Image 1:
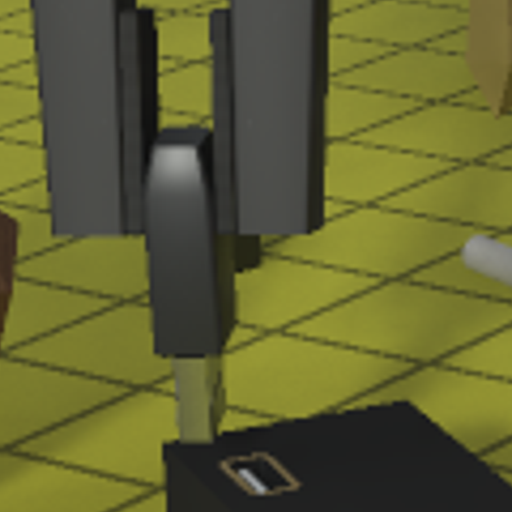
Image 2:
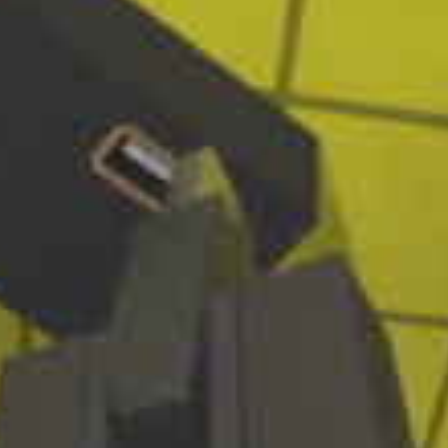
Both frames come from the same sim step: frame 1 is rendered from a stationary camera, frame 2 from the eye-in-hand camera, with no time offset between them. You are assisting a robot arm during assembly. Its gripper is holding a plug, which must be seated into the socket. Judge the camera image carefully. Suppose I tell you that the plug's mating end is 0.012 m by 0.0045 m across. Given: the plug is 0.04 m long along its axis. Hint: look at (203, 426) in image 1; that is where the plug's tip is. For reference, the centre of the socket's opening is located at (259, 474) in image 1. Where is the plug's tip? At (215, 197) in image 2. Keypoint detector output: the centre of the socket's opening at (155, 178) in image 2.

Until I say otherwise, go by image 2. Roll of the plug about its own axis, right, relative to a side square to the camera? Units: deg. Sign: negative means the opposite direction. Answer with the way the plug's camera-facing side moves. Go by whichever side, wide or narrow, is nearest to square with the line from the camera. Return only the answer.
-33
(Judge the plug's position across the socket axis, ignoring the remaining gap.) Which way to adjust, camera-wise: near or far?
Far.
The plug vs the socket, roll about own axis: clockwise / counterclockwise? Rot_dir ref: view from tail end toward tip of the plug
clockwise
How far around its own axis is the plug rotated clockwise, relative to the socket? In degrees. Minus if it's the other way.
27
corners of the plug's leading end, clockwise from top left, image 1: (193, 411), (227, 411), (212, 442), (178, 442)
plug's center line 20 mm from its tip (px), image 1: (192, 282)
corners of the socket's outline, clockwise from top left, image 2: (124, 131), (212, 194), (186, 223), (98, 162)
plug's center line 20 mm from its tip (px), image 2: (197, 306)
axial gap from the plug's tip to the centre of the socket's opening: 6 mm
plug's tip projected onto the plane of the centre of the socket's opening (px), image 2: (219, 169)
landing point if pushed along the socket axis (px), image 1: (206, 470)
